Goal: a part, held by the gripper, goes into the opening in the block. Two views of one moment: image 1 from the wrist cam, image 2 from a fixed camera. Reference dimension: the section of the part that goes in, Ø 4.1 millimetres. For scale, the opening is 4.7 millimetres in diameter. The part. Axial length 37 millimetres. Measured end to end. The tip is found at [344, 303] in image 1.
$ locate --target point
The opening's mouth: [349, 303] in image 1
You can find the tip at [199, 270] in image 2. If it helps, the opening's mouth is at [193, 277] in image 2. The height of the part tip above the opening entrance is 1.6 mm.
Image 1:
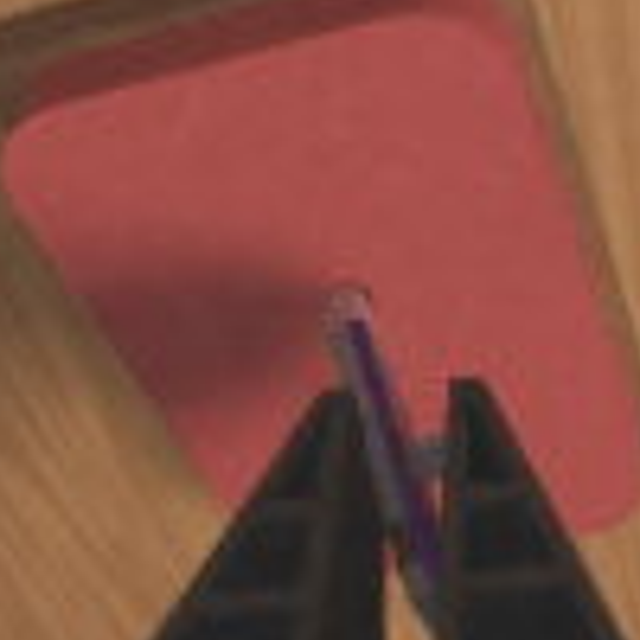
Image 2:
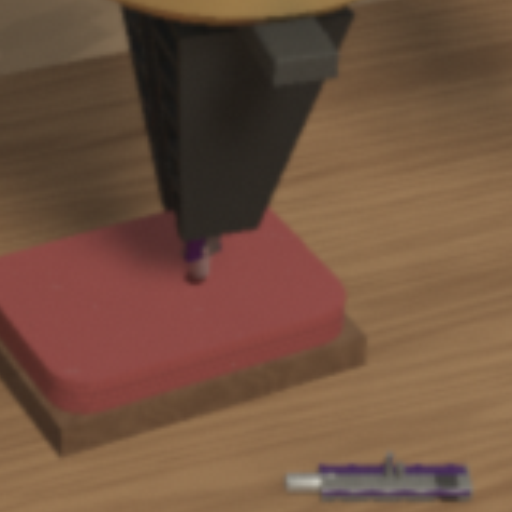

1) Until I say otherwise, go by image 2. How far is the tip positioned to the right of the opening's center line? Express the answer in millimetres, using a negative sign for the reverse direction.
1.2

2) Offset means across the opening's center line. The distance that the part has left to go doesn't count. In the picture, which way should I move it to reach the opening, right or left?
left

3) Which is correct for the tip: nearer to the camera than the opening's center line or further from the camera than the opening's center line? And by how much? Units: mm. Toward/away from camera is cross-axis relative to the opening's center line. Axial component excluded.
further, 0.6 mm

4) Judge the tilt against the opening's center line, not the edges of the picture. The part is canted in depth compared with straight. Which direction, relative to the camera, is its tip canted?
Away from the camera

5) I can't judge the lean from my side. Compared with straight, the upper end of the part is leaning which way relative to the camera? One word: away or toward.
toward
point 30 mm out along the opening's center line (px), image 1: [328, 539]
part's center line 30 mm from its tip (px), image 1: [421, 544]
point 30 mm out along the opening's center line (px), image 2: [199, 161]
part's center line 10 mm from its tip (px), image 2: [201, 241]
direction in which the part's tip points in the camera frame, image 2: [-0.01, 0.69, 0.72]
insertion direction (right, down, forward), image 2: [-0.02, 0.86, 0.50]
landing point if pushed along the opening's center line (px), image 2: [199, 276]
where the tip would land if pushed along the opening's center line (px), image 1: [345, 293]
